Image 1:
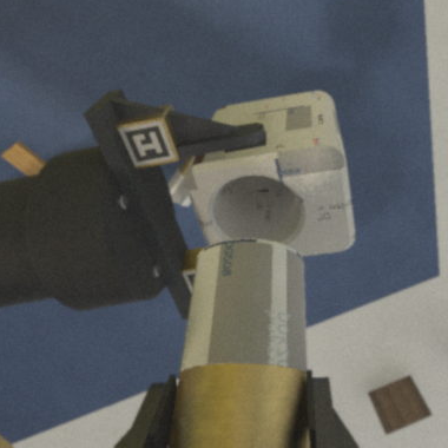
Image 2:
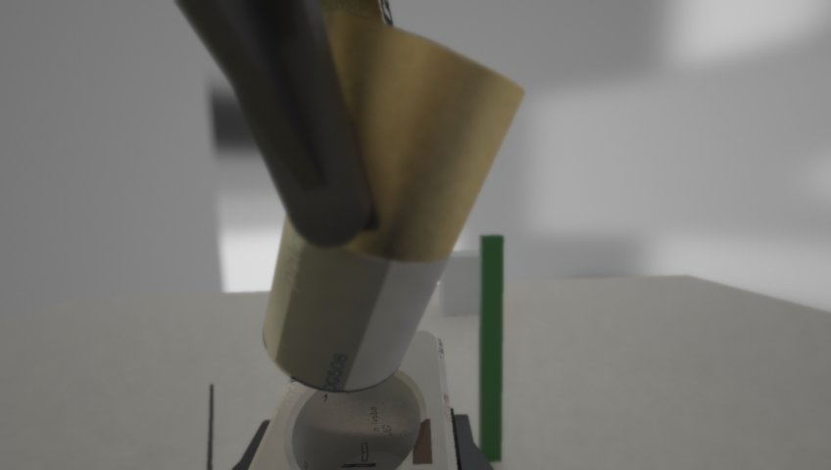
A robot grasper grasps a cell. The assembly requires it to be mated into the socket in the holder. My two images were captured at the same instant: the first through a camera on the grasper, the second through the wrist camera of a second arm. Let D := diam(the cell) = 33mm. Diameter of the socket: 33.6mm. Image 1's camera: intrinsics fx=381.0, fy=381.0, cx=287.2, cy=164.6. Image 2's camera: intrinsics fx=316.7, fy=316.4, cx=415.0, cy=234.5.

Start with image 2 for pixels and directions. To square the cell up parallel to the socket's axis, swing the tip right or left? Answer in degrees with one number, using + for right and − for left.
20
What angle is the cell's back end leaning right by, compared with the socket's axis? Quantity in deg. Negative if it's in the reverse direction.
20
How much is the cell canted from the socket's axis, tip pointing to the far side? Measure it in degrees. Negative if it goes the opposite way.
9
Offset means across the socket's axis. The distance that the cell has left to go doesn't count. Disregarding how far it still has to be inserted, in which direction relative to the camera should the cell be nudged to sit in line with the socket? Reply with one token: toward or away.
toward
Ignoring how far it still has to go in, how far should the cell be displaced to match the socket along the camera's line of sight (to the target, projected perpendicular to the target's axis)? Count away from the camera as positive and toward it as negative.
-1.8 mm
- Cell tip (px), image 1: (250, 262)
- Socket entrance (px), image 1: (256, 215)
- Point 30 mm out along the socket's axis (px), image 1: (247, 276)
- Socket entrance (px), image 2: (357, 414)
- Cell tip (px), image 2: (338, 331)
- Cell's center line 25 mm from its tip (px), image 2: (367, 242)
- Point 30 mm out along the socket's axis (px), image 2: (343, 322)
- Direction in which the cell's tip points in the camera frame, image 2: [-0.34, 0.85, 0.40]
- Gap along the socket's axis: 26.3 mm
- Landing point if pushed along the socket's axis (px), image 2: (351, 410)
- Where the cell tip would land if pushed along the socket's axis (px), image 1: (258, 211)
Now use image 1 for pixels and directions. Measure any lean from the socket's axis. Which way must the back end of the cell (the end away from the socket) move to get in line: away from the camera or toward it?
Toward it
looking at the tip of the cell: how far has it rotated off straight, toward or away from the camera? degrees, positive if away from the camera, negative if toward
-21°
